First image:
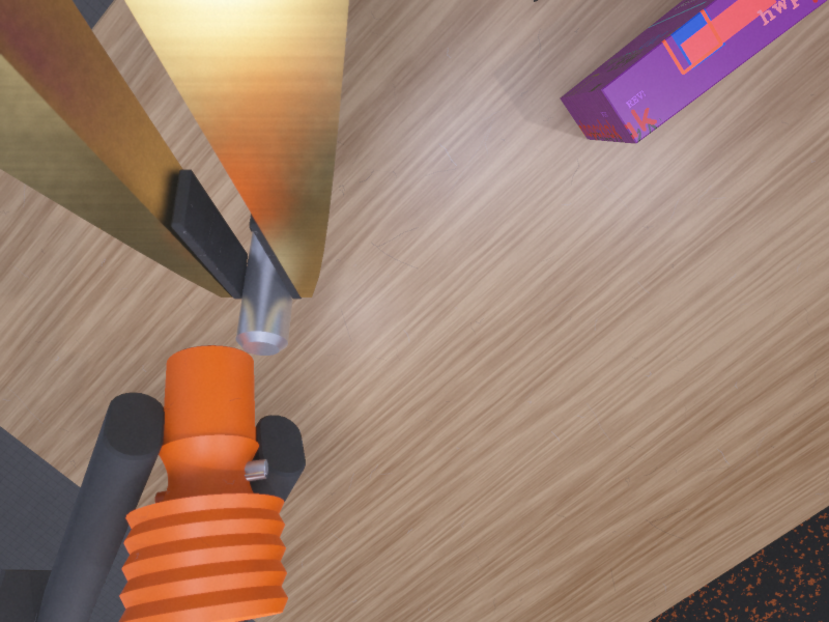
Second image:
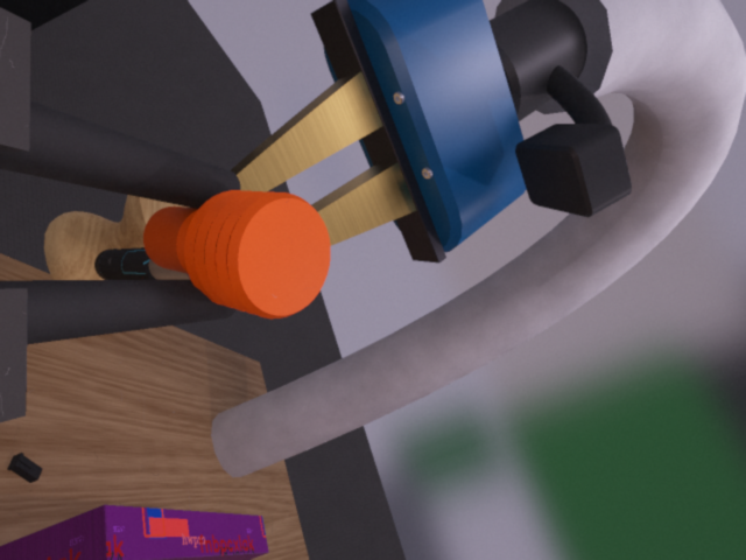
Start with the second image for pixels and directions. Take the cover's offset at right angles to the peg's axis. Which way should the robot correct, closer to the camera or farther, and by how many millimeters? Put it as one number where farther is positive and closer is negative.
+11 mm
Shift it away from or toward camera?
Away
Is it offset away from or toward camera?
Toward
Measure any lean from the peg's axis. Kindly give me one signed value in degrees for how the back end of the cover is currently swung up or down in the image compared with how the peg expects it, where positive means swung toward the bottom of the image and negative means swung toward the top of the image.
+7°
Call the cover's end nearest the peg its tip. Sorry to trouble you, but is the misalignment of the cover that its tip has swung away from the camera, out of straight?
No
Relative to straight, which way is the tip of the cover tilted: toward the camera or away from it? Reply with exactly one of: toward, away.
toward
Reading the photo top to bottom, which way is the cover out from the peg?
Toward the top
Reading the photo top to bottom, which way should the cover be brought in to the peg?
Toward the bottom
